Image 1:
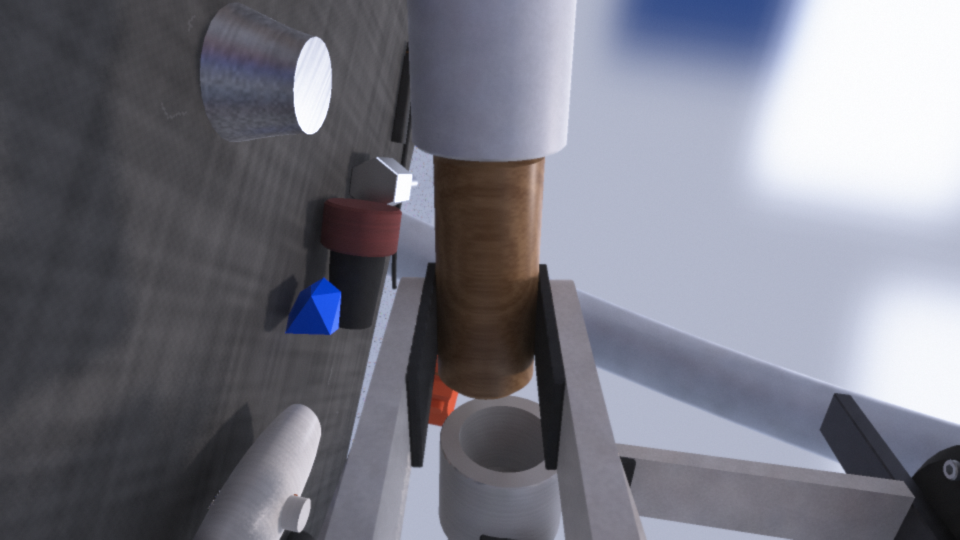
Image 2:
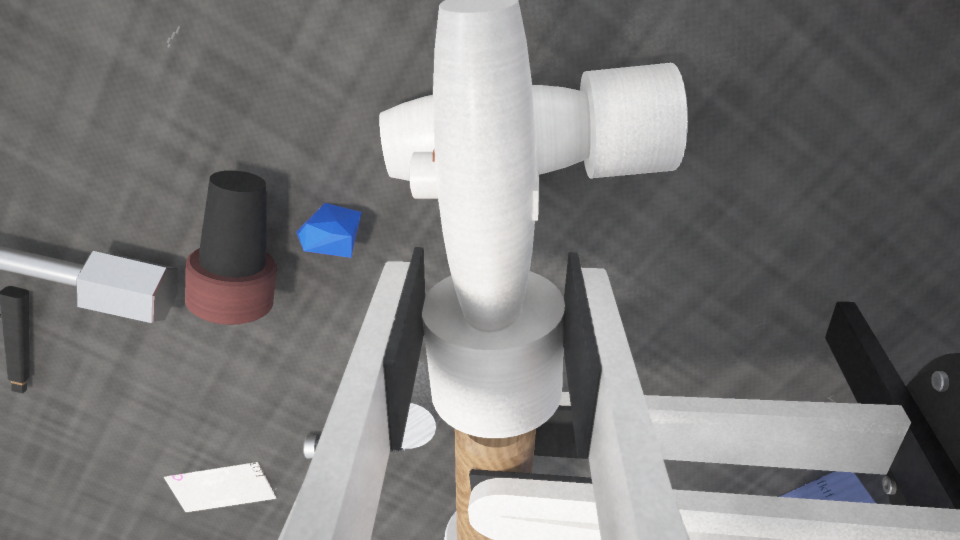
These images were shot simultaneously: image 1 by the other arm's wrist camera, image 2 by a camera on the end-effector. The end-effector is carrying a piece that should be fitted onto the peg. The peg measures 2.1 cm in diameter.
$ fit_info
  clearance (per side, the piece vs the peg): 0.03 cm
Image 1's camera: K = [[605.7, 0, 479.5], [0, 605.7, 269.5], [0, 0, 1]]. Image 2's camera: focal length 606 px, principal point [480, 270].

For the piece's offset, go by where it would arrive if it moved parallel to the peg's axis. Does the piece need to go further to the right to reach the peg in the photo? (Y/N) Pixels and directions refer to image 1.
N
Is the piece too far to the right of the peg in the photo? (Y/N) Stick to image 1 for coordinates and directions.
Y
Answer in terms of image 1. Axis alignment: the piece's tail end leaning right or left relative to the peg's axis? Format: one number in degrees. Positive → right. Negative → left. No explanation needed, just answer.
-2
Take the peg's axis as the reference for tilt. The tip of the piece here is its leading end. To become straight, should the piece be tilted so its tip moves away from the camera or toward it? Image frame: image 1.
It should be tilted so its tip moves away from the camera.
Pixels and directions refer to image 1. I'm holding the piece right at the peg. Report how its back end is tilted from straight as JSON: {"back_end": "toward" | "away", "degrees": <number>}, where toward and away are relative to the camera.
{"back_end": "away", "degrees": 4}
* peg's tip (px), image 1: [485, 376]
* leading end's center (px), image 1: [505, 437]
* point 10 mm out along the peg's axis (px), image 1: [484, 413]
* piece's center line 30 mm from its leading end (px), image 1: [498, 525]
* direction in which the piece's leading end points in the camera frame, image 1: [0.04, -0.88, -0.47]
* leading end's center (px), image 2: [496, 389]
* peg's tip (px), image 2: [495, 420]
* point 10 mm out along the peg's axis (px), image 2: [496, 393]
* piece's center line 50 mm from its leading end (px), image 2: [487, 194]
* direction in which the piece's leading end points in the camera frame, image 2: [0.05, 0.85, 0.53]
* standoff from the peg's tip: 16.4 mm
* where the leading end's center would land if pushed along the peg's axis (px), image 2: [494, 435]
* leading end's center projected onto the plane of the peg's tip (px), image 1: [507, 377]
